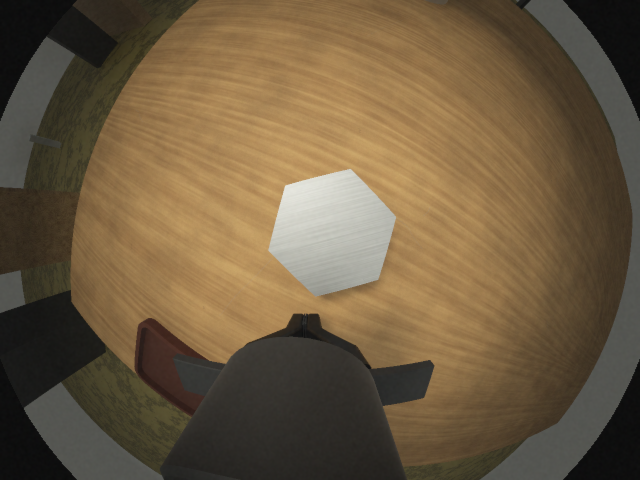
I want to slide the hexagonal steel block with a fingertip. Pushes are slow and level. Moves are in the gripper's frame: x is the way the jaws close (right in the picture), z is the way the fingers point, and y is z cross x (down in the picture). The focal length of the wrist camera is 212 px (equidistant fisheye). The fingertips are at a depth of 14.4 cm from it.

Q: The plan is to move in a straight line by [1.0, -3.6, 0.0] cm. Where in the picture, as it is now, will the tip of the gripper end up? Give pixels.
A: [319, 279]

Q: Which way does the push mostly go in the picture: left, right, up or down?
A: up

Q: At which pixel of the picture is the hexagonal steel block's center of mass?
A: [332, 232]

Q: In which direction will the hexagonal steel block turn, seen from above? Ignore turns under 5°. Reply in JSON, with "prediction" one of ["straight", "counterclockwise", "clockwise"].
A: {"prediction": "straight"}
